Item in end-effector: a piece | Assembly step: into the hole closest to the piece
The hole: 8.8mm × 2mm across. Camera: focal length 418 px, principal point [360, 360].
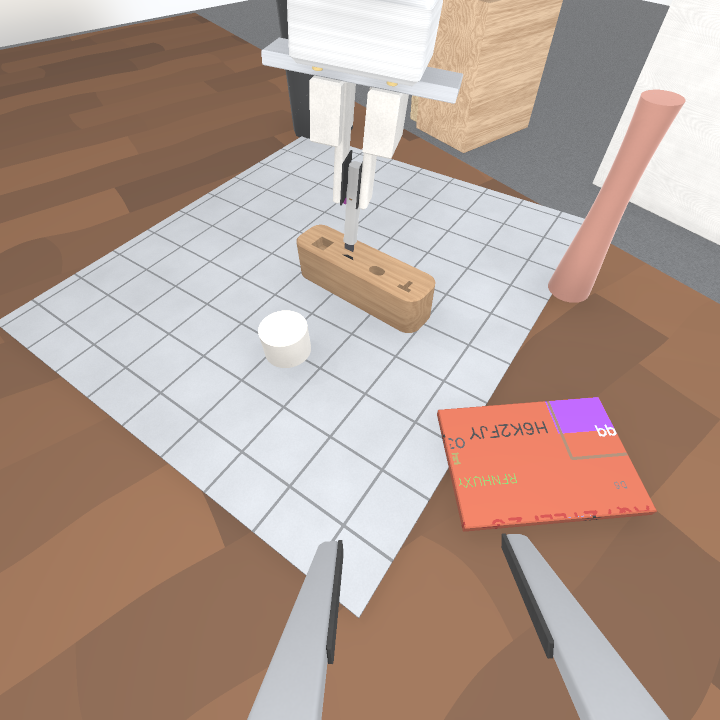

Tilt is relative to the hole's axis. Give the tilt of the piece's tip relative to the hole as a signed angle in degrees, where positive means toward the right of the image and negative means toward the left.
-6°

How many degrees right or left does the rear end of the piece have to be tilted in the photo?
6° left.

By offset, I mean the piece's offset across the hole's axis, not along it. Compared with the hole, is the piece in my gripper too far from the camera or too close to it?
It's too far from the camera.

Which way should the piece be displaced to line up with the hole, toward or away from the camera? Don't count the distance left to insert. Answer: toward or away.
toward
